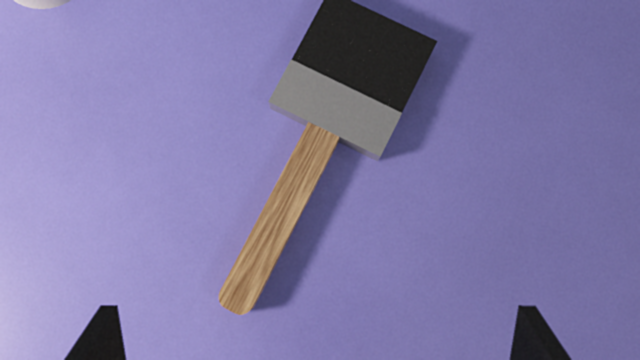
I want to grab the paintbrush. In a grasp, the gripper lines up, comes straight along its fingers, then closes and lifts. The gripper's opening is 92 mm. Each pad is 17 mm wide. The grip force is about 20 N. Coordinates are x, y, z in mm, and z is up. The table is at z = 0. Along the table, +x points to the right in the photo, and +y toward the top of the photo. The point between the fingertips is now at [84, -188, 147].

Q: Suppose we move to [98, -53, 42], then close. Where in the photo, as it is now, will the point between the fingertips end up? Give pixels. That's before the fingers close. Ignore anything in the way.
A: [348, 12]

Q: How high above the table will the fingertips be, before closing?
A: 42 mm

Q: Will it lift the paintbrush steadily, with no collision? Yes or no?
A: No

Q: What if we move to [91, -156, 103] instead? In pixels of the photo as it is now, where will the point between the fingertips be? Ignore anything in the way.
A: [339, 217]
